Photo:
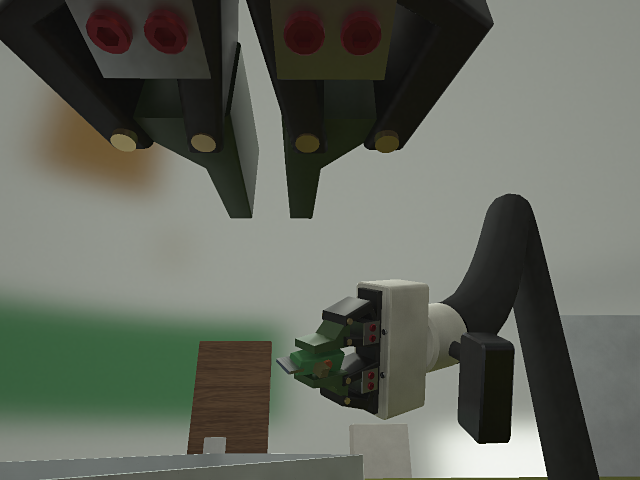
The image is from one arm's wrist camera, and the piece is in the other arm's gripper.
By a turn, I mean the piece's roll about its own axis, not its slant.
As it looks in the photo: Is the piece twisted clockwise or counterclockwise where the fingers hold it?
clockwise

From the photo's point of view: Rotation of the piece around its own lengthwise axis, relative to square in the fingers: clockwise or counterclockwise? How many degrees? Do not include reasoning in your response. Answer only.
19° clockwise

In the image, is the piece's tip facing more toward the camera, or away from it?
toward
